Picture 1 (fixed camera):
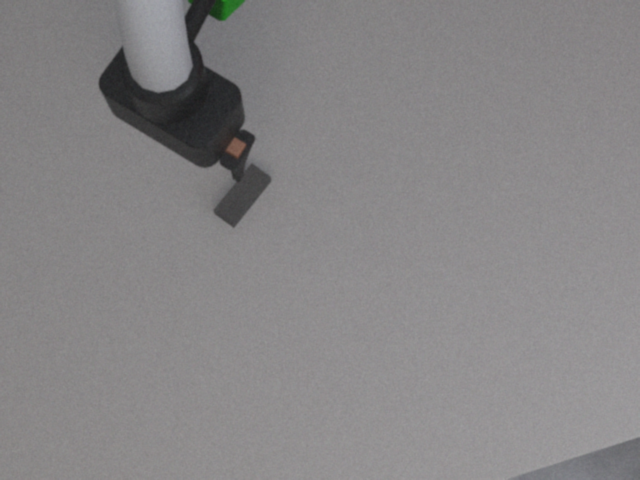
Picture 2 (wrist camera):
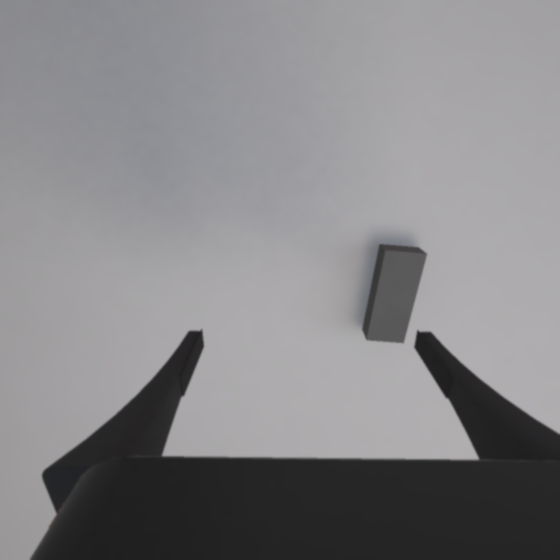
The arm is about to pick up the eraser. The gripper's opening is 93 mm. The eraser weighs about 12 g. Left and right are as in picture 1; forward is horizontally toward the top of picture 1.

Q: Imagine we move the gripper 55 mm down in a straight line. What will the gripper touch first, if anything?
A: The eraser
